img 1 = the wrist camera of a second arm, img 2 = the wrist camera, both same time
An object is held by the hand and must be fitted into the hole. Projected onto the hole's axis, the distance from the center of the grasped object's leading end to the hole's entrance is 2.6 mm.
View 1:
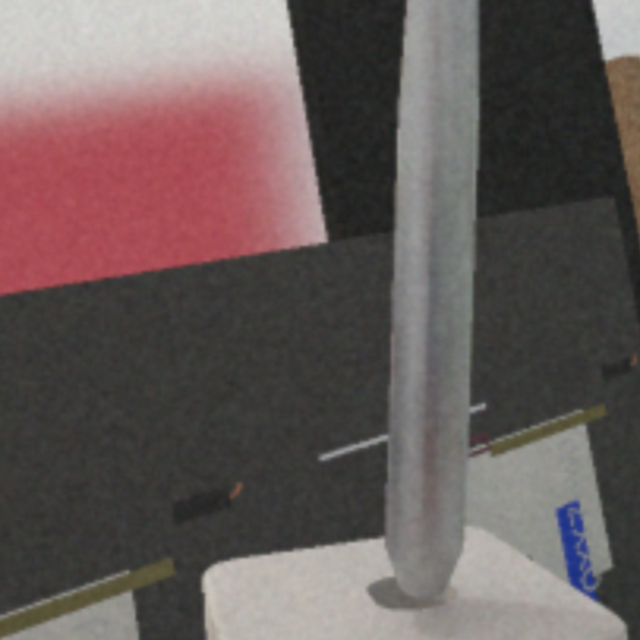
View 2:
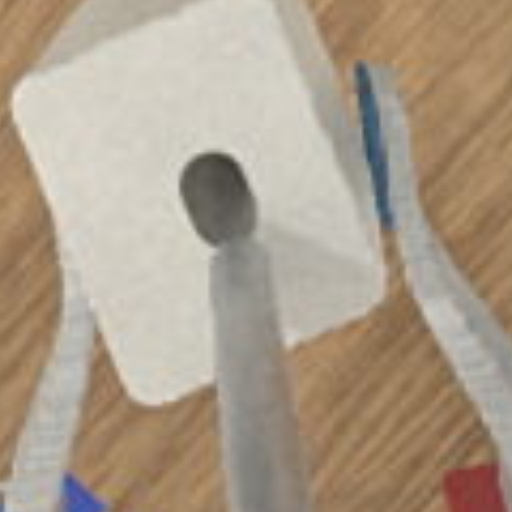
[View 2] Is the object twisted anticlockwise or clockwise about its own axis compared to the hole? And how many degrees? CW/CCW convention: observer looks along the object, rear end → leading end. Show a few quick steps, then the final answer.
Across its leading end, its midline runs from (219, 266) to (255, 263)
Matched to the hole, that would run from (220, 273) to (254, 257)
So it's rolled about 21° clockwise
Answer: 21 deg clockwise
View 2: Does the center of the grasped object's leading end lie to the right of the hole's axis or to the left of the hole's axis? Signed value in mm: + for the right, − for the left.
3.2
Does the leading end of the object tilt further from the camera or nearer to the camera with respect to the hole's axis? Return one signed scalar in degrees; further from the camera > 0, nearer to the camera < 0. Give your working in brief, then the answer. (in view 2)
If it were straight, the object would be seen about 22° from end-on
It's seen about 28° from end-on
Its rear end leans 28 - 22 = 6° further from the camera, so its leading end points nearer to the camera
Answer: -6
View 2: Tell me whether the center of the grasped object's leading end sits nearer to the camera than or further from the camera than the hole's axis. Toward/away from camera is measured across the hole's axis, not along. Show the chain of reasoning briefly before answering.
View 2: leading end at (237, 265), hole at (219, 199)
View 1: leading end at (424, 582), hole at (411, 591)
Let g be the gap along the axis, d the offset away from view 2's camera, and s the offset to the right in view 2
s ≈ 3.2 mm
In view 2 it looks 6.5 mm out along the axis: 0.33 g + 0.94 d - 0.03 s = 6.5
In view 1 it looks 0.6 mm out along the axis: 0.96 g - 0.27 d - 0.08 s = 0.6
Solving: g = 2.6 mm, d = 6.1 mm
Answer: Further
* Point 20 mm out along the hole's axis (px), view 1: (397, 381)
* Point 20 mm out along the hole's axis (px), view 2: (207, 268)
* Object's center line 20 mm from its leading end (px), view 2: (251, 365)
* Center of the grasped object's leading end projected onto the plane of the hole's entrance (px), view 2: (238, 256)
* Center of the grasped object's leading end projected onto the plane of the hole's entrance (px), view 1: (426, 612)
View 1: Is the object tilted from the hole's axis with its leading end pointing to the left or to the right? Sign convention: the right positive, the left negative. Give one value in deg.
-6
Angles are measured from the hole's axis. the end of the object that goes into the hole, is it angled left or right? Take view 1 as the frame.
left
